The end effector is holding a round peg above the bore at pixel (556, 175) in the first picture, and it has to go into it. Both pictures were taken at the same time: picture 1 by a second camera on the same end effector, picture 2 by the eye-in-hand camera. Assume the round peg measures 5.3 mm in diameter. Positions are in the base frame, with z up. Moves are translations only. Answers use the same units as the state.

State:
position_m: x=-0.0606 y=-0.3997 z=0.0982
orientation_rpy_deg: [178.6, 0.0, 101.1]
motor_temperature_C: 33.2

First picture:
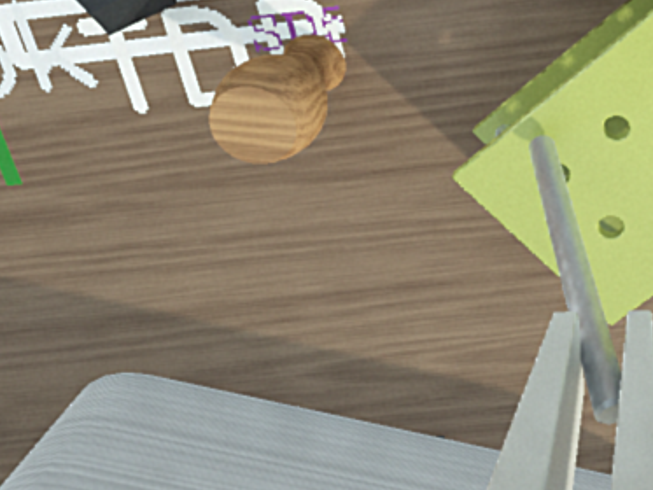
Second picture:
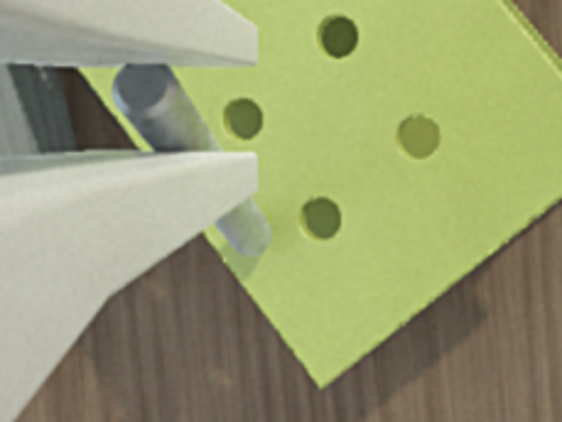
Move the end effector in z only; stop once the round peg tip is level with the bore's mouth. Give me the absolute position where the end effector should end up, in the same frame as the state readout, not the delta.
x=-0.0606 y=-0.3997 z=0.0961
